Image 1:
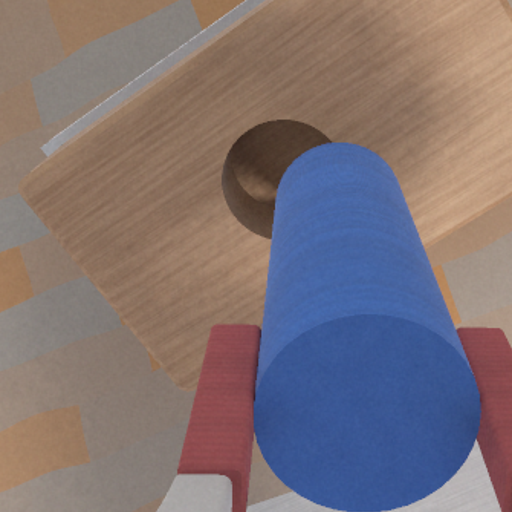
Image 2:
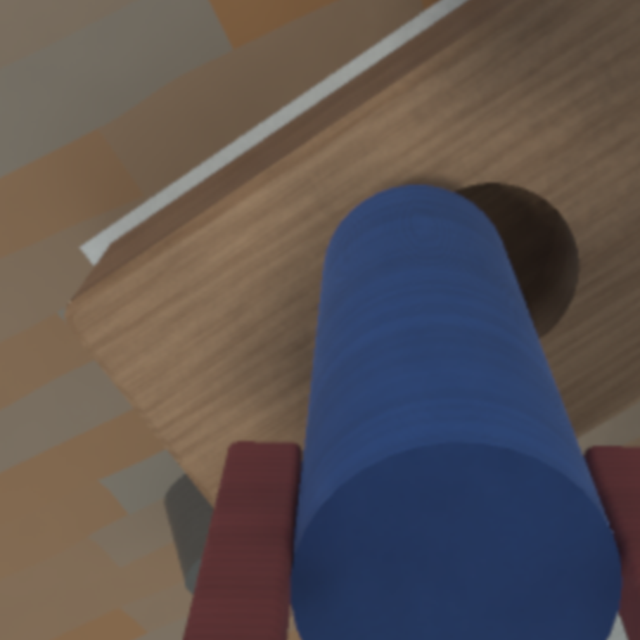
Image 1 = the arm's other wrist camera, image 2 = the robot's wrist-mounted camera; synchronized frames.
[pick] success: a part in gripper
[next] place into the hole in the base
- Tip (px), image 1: x=338, y=204
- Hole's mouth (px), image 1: x=284, y=181
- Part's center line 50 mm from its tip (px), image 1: x=349, y=285
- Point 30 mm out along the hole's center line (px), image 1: x=281, y=219
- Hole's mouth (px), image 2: x=489, y=271
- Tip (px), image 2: x=415, y=275
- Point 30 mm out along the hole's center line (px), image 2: x=508, y=330
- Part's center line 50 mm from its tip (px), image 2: x=430, y=394
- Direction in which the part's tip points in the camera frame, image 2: [-0.01, -0.37, 0.93]
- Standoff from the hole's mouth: 10.8 mm
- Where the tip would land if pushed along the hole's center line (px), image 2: x=412, y=256
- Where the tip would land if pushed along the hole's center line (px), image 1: x=337, y=192
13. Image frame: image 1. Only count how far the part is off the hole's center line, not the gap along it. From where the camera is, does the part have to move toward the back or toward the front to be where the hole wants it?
front
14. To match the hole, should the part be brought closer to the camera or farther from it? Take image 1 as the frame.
Closer
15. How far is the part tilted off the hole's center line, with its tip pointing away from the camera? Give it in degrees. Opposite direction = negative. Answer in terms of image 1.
0
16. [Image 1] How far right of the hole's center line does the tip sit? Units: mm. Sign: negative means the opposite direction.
13.0
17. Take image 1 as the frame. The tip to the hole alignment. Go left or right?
Left
